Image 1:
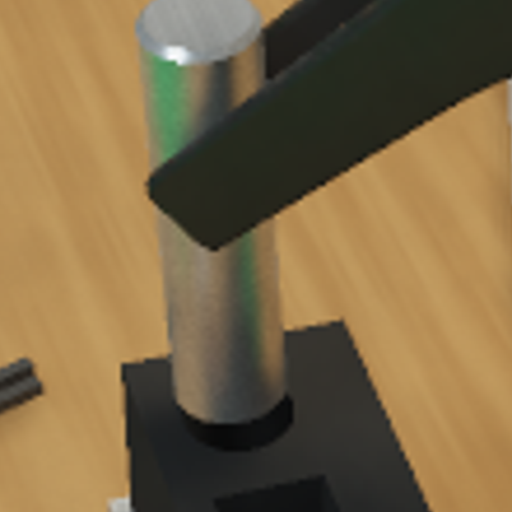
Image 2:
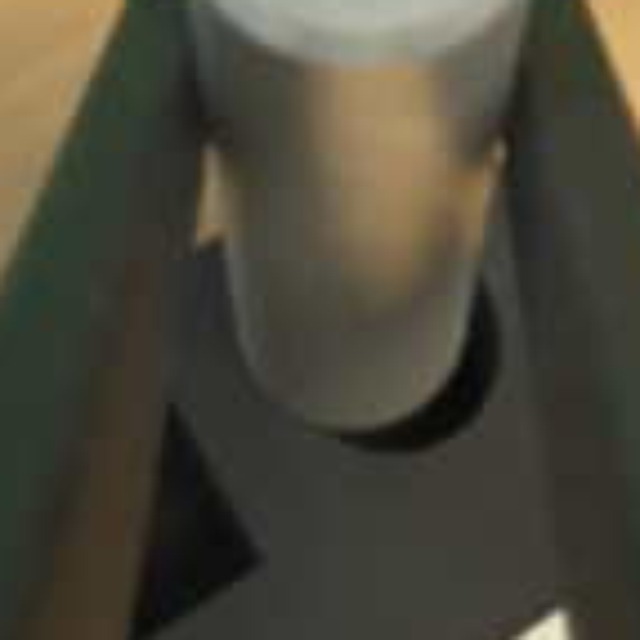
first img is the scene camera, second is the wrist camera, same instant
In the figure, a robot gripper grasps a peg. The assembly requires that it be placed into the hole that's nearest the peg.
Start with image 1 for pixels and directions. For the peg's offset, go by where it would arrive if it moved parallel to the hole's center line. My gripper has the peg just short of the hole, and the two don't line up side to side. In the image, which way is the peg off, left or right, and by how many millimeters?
Left, 1.1 mm

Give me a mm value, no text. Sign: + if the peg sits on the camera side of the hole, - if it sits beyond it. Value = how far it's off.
3.6

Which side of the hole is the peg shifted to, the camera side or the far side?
The camera side, 3.6 mm.

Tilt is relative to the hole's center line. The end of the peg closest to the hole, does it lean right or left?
It leans right.

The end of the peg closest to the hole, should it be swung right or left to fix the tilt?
It should be swung left.
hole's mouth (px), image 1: (237, 411)
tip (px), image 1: (230, 390)
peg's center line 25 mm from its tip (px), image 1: (221, 280)
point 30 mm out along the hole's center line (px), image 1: (233, 283)
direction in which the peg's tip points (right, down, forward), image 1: [0.03, 0.64, 0.77]
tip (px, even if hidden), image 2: (350, 316)
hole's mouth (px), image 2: (391, 340)
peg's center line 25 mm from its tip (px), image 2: (353, 219)
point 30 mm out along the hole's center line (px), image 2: (400, 247)
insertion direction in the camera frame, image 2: [0.00, 0.48, 0.87]
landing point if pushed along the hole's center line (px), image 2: (350, 340)
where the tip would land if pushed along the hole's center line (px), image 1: (231, 426)

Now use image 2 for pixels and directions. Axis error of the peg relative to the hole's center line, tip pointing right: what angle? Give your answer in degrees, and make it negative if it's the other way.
0
